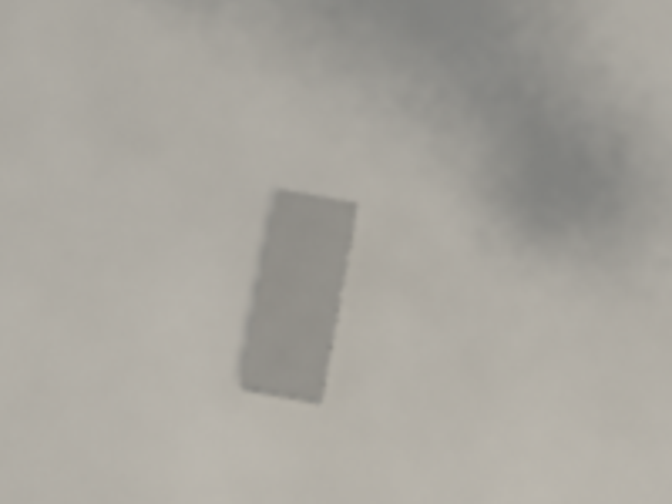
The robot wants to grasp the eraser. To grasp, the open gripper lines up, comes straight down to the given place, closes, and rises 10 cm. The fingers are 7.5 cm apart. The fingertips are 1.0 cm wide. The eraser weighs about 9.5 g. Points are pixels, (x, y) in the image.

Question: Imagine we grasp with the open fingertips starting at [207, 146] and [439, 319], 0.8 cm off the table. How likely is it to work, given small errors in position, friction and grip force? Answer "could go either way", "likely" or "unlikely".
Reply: likely
